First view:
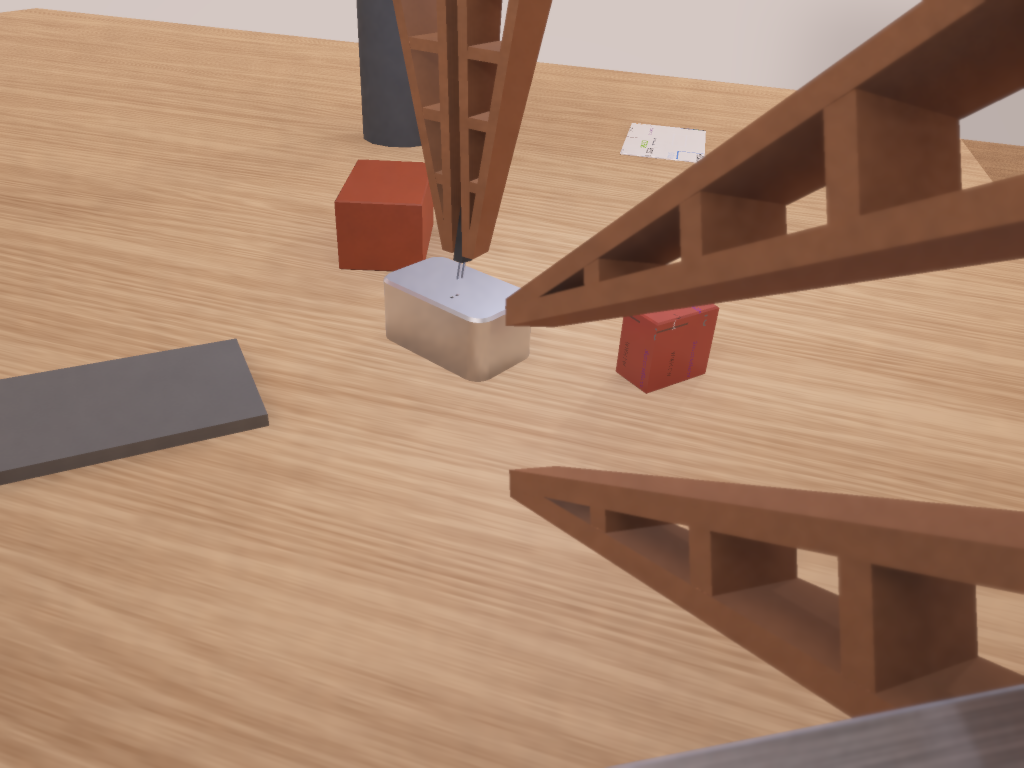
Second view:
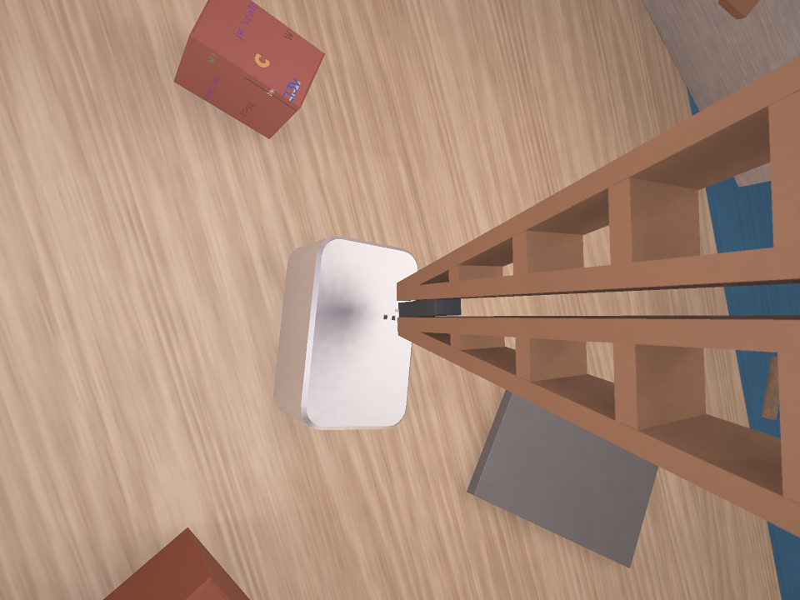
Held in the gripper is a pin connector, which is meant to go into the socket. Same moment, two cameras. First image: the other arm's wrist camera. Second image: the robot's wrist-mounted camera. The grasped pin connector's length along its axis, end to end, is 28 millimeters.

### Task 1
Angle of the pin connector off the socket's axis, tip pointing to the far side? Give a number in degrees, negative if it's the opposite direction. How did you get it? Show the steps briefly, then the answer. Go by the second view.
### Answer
Tip at [401, 310]
20 mm back along its center line: [432, 308]
If it were straight, that would be at [447, 309]
The difference has a component of 13.7 px to the near side
At about 3.69 px/mm, that's 13.7 / 3.69 = 3.7 mm
Its rear end leans asin(3.7 / 20) = 11° that way, so its tip points to the far side
Answer: 11
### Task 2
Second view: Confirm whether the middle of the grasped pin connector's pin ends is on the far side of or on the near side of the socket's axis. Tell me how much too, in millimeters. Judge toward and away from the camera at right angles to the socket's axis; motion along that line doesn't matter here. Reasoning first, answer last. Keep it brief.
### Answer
The second view: tip at [401, 310], socket at [389, 317]
The first view: tip at [460, 278], socket at [454, 295]
Let g be the gap along the axis, d the offset away from the second view's camera, and s the offset downward in the second view
s ≈ -1.9 mm
In the second view it looks 2.9 mm out along the axis: 0.5 g + 0.87 d + 0.01 s = 2.9
In the first view it looks 5.7 mm out along the axis: 0.9 g - 0.35 d + 0.27 s = 5.7
Solving: g = 6.7 mm, d = -0.5 mm
Answer: near side, 0.5 mm
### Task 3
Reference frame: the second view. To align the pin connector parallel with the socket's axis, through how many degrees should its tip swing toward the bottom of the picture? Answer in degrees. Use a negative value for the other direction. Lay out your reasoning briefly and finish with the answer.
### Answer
Tip at [401, 310]
20 mm back along its center line: [432, 308]
If it were straight, that would be at [447, 309]
The difference has a component of 1.4 px toward the top of the picture
At about 4.51 px/mm, that's 1.4 / 4.51 = 0.3 mm
Its rear end leans asin(0.3 / 20) = 1° that way, so its tip points toward the bottom of the picture
Answer: -1
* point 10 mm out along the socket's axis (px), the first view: [454, 268]
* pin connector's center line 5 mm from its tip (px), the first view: [462, 264]
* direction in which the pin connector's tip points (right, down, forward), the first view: [-0.17, 0.90, 0.40]
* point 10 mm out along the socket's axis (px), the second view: [409, 317]
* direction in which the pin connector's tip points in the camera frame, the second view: [-0.35, 0.04, 0.94]
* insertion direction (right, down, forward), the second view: [-0.51, 0.03, 0.86]
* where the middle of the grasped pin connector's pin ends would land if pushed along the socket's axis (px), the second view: [388, 310]
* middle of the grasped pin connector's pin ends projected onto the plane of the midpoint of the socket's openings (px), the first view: [459, 297]
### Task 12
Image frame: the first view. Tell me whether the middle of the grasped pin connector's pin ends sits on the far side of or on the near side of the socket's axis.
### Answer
near side
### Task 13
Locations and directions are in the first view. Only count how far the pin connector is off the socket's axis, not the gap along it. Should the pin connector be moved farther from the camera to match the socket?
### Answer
Yes
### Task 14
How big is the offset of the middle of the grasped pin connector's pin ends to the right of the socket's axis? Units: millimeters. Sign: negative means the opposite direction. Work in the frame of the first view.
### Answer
1.8
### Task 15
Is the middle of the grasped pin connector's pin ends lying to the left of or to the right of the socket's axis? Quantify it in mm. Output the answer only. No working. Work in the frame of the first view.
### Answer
right, 1.8 mm
